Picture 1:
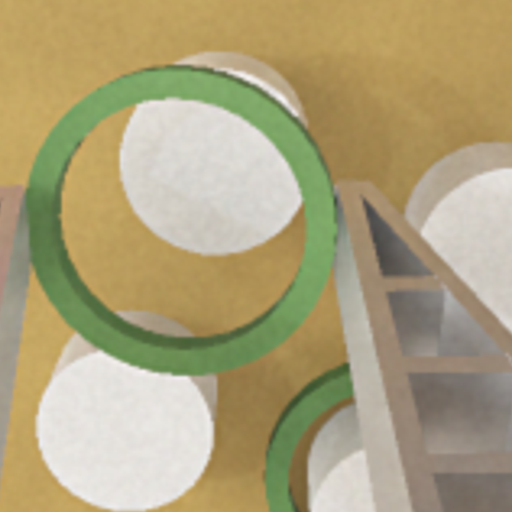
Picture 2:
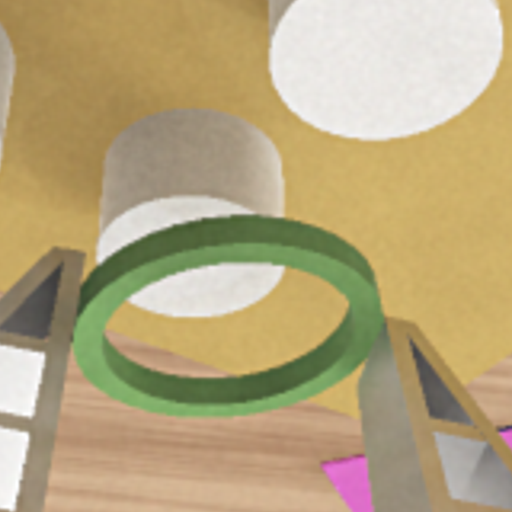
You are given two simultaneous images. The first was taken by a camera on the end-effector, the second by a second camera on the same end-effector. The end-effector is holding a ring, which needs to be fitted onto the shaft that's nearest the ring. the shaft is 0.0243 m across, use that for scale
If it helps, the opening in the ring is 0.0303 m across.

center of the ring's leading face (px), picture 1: x=182, y=218
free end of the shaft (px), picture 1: x=214, y=163
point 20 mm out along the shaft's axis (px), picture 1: x=207, y=204
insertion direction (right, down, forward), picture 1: [0.10, -0.28, 0.95]
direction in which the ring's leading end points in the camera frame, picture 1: [0.20, -0.26, 0.94]
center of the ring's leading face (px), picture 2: x=225, y=311
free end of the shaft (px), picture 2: x=191, y=260
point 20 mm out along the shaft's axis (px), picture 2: x=188, y=390
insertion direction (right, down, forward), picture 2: [0.02, -0.81, 0.59]
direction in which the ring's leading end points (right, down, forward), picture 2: [-0.08, -0.83, 0.55]
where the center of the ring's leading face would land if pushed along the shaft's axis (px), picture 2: x=225, y=243
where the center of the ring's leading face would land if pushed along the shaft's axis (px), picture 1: x=188, y=196

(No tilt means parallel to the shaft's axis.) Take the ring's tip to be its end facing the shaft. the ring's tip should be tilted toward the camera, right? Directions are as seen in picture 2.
no

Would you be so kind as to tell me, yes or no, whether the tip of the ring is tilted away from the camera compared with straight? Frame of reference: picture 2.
No

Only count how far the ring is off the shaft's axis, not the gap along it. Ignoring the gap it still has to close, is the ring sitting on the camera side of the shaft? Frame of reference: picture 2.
Yes

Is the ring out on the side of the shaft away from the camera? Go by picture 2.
No

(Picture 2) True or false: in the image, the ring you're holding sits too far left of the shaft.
False

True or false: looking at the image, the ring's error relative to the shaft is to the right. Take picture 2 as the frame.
True

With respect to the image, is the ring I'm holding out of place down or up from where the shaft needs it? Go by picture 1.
down

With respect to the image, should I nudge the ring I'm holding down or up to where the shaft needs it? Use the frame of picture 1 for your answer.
up

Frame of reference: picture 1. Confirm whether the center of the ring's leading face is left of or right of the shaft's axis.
left

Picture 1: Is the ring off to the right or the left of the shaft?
It's off to the left.
